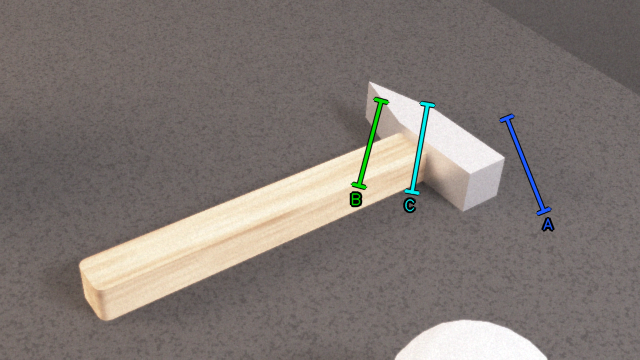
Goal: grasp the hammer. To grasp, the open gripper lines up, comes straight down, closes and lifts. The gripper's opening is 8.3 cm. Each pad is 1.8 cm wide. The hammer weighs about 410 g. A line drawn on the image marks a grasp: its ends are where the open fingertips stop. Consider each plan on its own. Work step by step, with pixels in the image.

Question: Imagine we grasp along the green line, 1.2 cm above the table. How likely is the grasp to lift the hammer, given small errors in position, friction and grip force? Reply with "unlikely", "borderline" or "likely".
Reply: Open fingertips: (358, 185) and (381, 100)
Way in: a finger hits the hammer at (342, 174).
Answer: unlikely

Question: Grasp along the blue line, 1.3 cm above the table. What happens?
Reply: Open fingertips: (506, 118) and (543, 211)
Way in: clear.
Between the pads: nothing. They close 0.7 cm to the side of it.
Answer: The fingers miss it, and close on air.
